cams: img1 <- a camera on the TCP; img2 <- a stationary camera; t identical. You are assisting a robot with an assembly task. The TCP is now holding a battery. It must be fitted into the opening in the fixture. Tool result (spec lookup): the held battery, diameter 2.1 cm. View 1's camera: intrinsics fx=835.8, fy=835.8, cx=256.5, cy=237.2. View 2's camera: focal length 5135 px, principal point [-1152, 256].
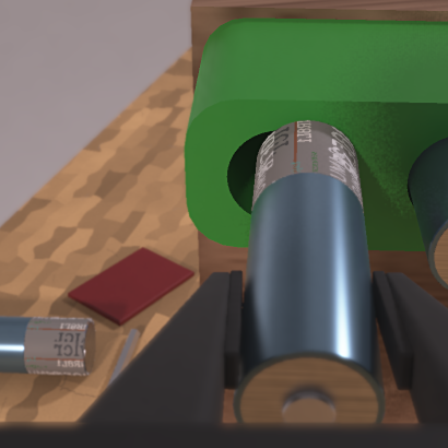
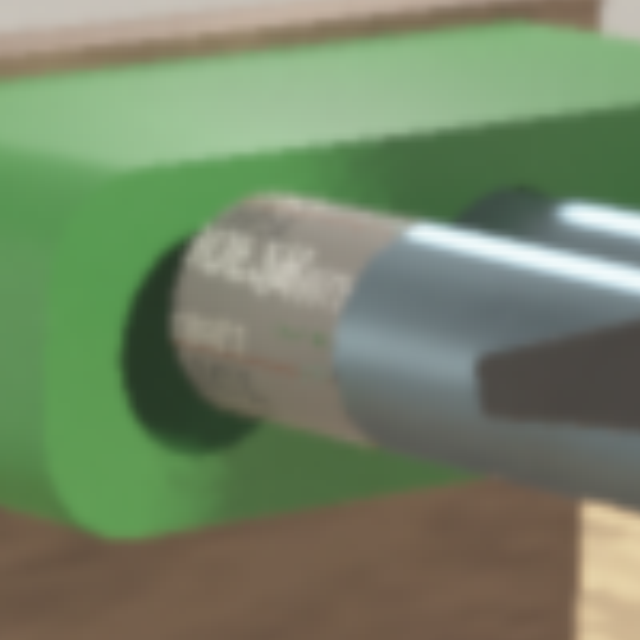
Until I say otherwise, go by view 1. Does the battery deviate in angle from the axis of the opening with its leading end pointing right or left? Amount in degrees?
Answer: right, 1°
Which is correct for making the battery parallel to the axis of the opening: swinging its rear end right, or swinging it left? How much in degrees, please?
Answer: right, 1°
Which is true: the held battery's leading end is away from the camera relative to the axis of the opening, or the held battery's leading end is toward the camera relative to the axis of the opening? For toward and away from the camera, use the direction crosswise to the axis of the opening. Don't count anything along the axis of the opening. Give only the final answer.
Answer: toward
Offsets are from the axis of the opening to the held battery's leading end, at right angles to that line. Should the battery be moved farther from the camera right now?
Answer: Yes
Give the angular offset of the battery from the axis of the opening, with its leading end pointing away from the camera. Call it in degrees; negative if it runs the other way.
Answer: 0
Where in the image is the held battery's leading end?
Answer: [306, 165]
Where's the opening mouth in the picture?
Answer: [279, 177]
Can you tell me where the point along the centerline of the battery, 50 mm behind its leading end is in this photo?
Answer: [308, 317]
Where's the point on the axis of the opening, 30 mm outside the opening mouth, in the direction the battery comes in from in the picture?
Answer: [279, 259]
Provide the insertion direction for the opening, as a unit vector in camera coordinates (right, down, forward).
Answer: [0.02, -0.55, 0.83]
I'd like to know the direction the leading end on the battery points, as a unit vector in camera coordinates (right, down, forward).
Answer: [0.05, -0.55, 0.83]
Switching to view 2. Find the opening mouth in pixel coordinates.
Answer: [209, 341]
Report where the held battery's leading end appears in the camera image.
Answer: [258, 302]
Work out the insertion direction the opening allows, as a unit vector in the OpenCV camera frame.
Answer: [-0.46, -0.15, 0.87]
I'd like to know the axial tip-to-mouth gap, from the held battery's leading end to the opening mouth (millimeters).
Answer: 0 mm
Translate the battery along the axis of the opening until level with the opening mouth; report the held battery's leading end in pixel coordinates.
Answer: [255, 301]
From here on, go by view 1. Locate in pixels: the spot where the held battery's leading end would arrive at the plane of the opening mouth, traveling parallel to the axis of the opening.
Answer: [306, 164]
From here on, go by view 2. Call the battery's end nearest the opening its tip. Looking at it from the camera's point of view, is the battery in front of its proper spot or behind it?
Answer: behind
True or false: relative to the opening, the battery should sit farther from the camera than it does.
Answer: False
